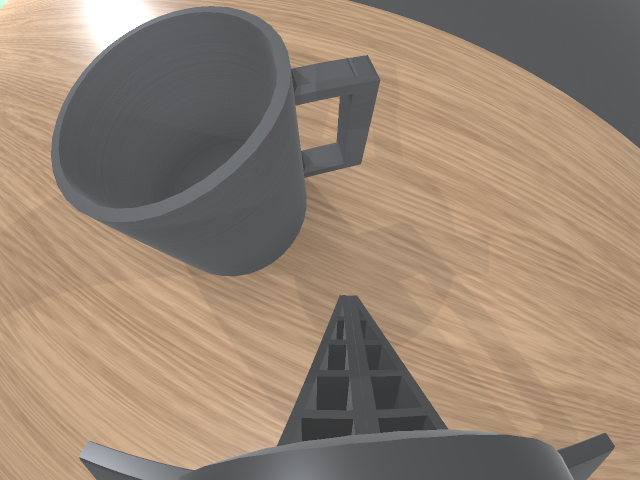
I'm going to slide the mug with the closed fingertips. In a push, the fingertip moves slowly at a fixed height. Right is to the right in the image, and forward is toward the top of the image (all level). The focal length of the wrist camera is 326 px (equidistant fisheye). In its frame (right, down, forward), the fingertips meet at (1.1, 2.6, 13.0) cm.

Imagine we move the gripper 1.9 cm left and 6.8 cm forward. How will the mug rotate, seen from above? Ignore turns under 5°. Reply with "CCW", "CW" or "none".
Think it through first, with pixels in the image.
The push goes from (347, 303) to (302, 152).
In the image, it goes mostly up.
The center of mass is at (222, 165). Projected to the push's height, it's at (230, 178).
The push's line passes right of the center of mass.
Pushing up, right of the center of mass, turns it counterclockwise.
Answer: CCW
